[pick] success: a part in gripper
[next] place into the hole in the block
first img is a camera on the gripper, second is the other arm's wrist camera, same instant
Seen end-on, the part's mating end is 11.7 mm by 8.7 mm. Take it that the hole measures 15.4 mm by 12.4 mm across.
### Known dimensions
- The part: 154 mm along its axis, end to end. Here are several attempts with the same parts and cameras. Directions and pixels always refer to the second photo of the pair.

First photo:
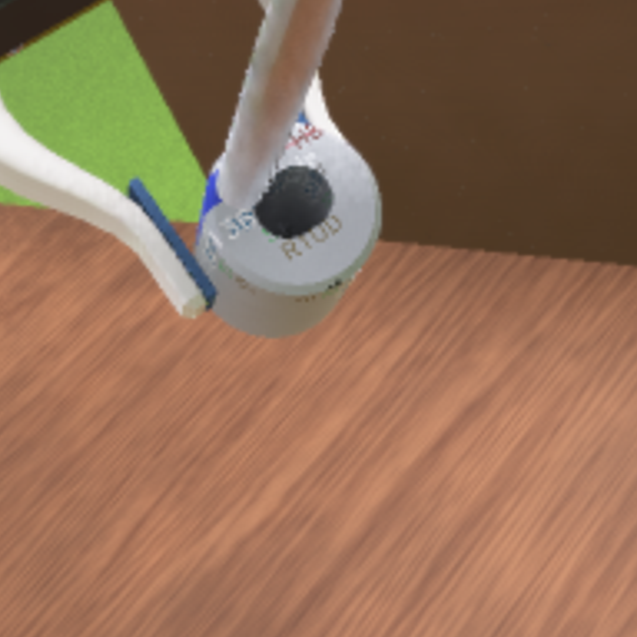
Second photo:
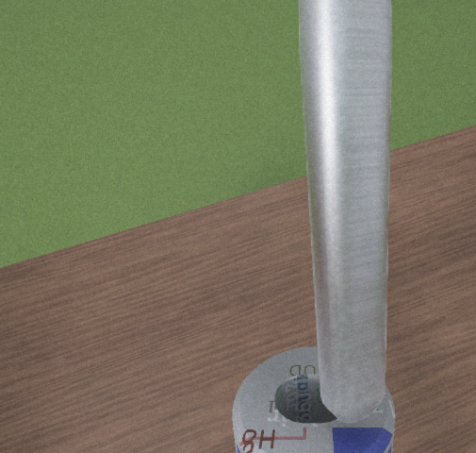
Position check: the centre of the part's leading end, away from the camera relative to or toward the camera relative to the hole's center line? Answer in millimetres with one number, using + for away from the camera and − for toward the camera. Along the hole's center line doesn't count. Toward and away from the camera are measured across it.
-5.9

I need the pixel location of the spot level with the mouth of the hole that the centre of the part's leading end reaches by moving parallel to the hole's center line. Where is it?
(352, 424)

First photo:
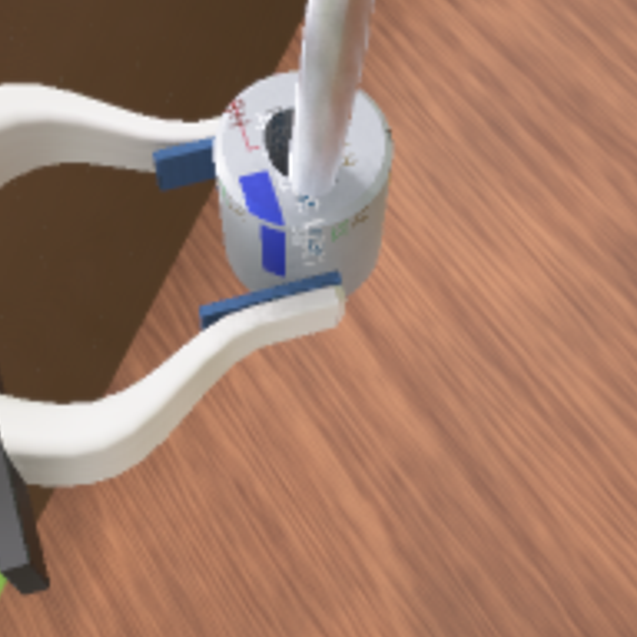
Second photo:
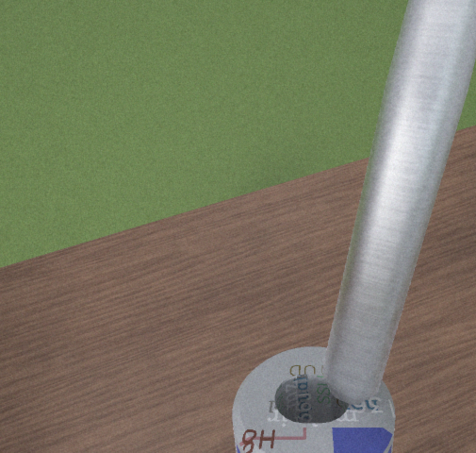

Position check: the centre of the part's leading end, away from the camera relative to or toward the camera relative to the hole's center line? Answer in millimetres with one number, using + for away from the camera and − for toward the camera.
0.7

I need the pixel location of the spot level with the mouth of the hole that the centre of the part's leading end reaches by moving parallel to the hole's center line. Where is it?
(346, 395)

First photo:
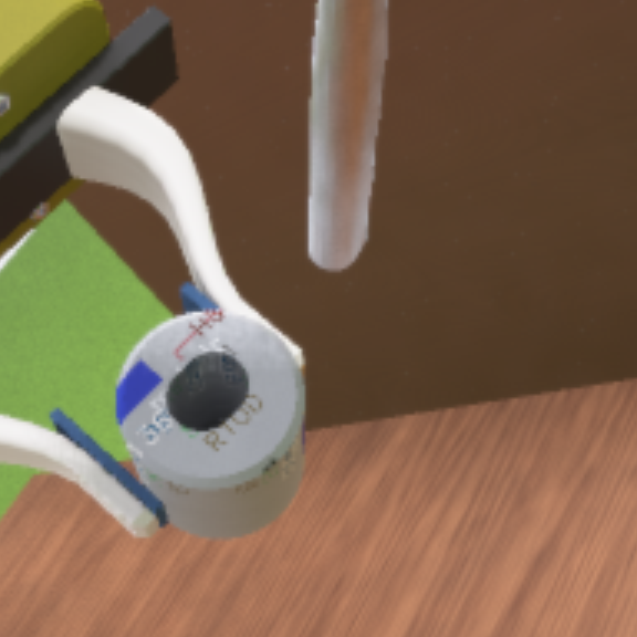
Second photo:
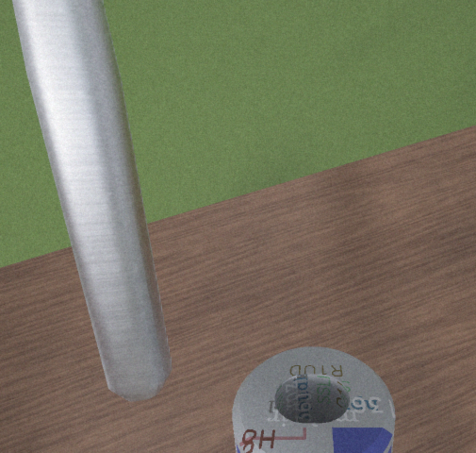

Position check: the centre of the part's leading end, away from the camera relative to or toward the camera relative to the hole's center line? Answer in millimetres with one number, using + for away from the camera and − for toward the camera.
10.7

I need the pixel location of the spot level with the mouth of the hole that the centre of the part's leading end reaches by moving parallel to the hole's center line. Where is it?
(146, 398)

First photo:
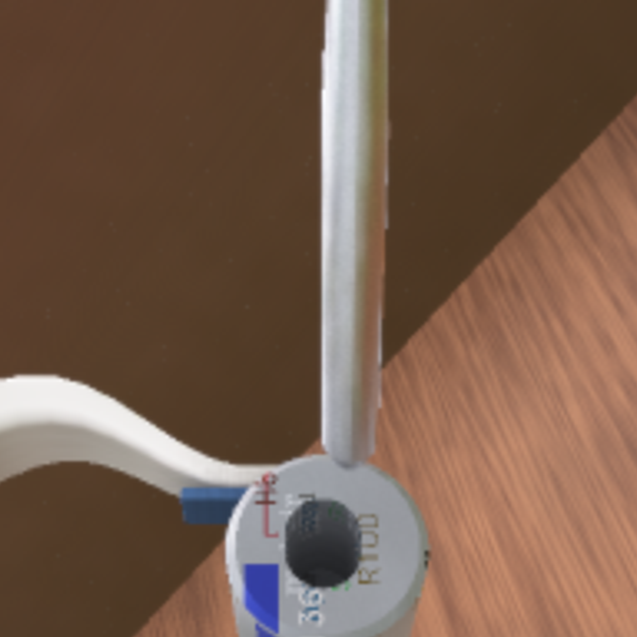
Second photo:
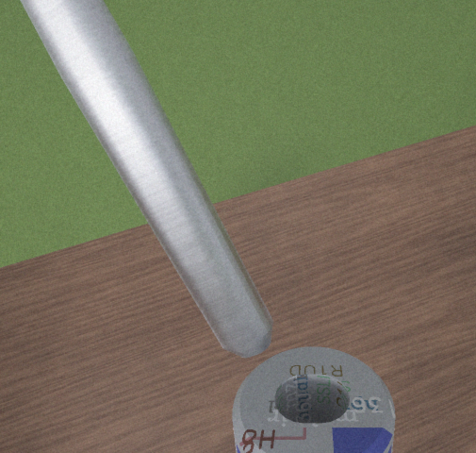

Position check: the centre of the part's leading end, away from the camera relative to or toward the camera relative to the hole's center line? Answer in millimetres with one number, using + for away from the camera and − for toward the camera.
5.6

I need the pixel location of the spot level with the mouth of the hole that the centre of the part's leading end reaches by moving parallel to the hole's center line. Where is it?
(258, 380)

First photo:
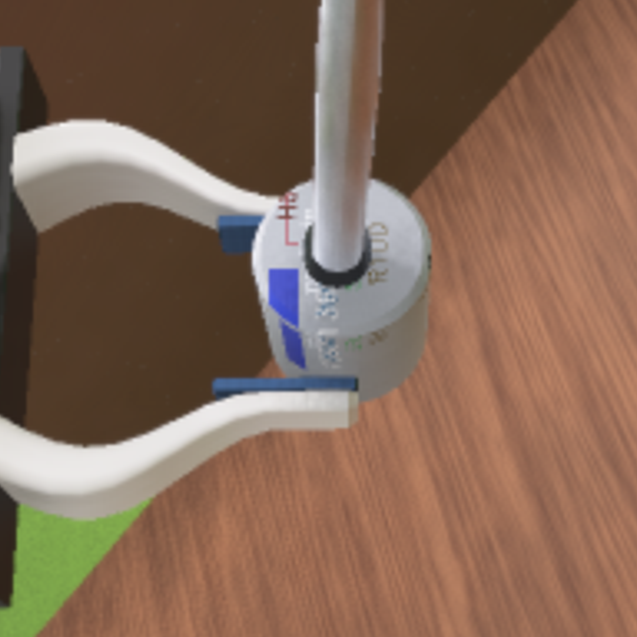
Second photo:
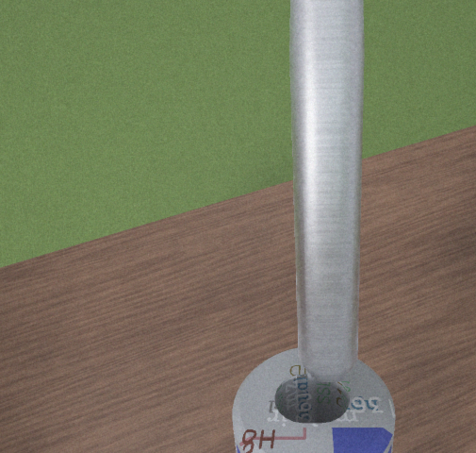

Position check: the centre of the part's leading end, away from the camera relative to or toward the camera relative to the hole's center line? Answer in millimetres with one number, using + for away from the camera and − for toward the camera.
0.2

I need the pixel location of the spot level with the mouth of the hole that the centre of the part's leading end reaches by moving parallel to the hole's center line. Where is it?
(327, 396)

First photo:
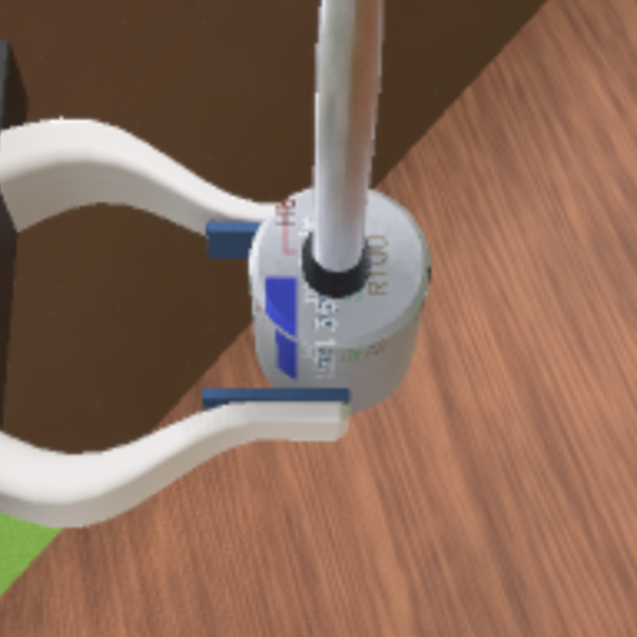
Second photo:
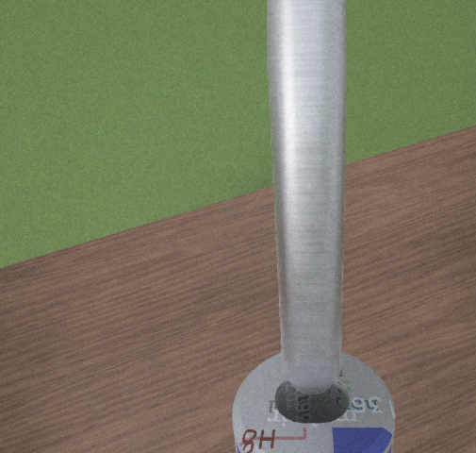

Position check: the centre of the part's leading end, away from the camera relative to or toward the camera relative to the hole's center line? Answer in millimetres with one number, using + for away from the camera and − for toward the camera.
0.0

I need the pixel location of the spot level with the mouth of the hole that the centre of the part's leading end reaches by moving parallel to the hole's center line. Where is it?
(312, 396)
